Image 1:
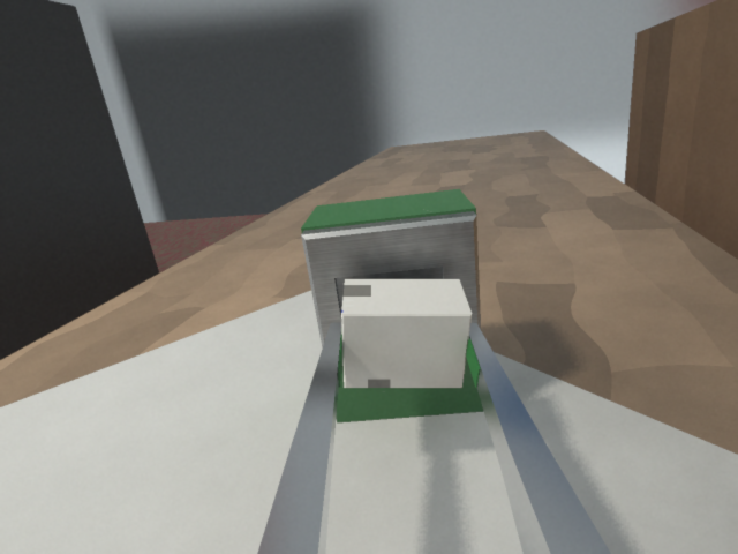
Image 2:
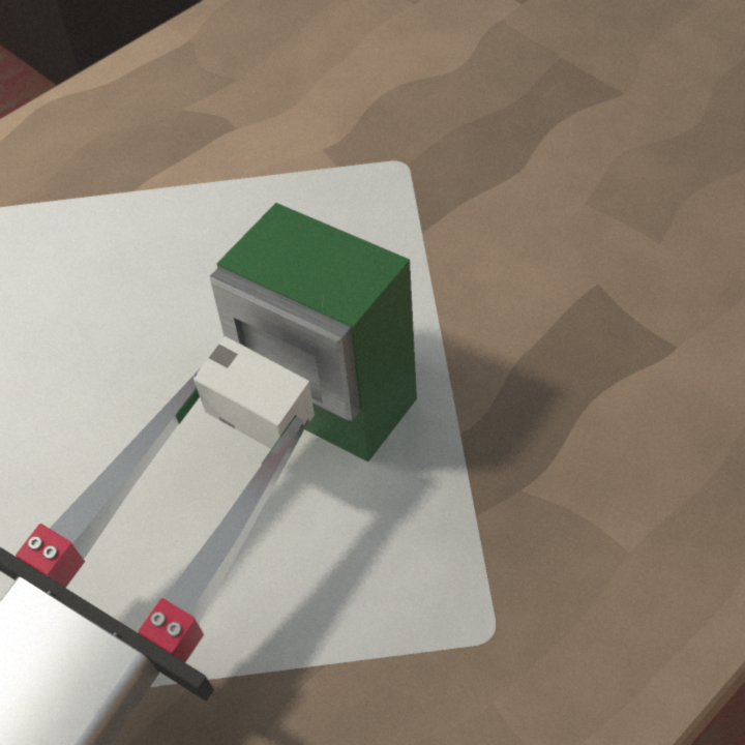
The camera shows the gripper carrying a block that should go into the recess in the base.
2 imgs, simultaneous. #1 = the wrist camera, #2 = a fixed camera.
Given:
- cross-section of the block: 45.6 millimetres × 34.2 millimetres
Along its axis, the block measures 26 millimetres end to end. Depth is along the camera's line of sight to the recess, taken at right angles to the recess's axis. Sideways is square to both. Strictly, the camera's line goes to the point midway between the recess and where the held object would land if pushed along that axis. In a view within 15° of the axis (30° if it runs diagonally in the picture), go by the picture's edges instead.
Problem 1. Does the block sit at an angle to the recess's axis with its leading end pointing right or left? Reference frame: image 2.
Left
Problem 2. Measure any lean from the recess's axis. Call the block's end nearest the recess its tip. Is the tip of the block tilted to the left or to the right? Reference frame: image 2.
The tip is tilted to the left.
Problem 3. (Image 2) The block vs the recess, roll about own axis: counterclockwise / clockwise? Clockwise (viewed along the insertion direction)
Clockwise
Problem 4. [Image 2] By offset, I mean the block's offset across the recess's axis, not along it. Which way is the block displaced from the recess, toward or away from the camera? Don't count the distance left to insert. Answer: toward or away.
toward
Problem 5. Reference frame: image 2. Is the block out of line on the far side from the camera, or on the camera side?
On the camera side, 4 mm.
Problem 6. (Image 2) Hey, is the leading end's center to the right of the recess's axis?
Yes
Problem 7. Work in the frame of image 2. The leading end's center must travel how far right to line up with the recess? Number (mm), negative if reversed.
-2
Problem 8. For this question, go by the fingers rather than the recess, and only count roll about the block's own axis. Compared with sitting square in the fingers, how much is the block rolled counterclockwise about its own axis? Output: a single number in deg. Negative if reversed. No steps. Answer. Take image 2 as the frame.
0
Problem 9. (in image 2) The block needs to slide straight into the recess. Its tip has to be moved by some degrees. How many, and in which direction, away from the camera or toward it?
6 degrees, away from the camera.
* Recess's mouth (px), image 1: [392, 309]
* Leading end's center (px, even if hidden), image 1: [400, 314]
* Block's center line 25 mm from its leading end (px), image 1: [404, 352]
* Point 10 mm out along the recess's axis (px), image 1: [392, 319]
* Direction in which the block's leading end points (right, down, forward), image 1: [0.00, -0.48, 0.88]
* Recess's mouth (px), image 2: [278, 360]
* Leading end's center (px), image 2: [270, 375]
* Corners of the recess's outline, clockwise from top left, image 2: [233, 317], [315, 356], [322, 403], [244, 364]
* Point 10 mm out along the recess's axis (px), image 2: [265, 375]
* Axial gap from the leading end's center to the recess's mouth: 10 mm
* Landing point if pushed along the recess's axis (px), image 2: [283, 360]
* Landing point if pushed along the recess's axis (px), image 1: [399, 304]
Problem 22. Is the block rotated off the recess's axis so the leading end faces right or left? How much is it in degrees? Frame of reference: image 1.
Left, 2°
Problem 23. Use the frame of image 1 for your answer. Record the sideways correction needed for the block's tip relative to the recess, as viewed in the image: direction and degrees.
Right, 2°
